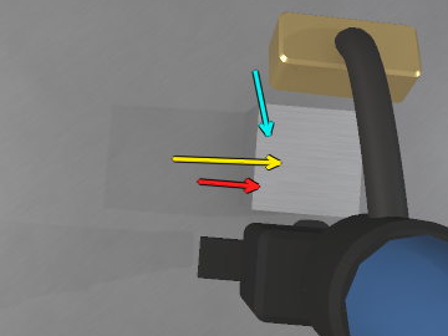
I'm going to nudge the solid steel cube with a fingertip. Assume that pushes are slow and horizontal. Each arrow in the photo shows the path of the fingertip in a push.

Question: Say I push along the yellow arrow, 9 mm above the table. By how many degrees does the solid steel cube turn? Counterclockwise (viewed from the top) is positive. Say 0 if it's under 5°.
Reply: 0
